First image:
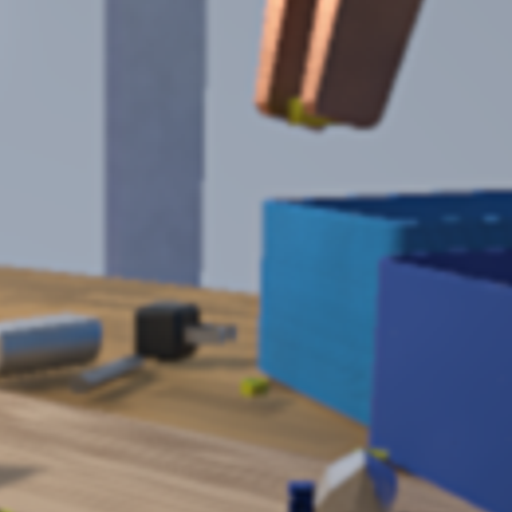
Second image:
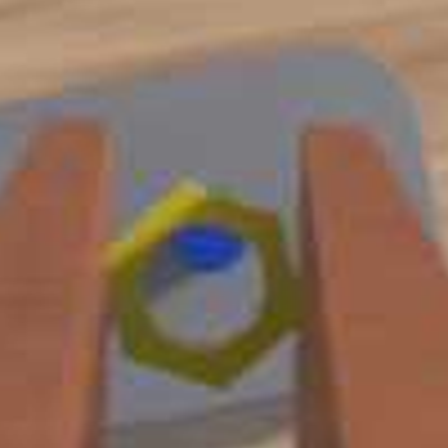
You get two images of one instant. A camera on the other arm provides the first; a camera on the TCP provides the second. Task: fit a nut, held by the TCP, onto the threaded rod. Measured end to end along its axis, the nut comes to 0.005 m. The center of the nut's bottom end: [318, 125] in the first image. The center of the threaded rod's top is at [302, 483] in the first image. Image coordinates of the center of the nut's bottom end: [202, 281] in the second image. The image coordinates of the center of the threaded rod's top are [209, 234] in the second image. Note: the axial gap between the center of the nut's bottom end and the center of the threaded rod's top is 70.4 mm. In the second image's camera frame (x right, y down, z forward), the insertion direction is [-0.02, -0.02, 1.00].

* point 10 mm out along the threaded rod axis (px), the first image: [304, 435]
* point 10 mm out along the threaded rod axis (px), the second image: [209, 240]
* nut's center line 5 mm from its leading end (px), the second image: [202, 286]
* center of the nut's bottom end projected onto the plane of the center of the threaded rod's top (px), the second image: [204, 230]
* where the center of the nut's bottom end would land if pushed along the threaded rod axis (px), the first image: [302, 484]

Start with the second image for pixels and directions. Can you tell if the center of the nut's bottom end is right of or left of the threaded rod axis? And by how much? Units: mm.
0.4 mm left
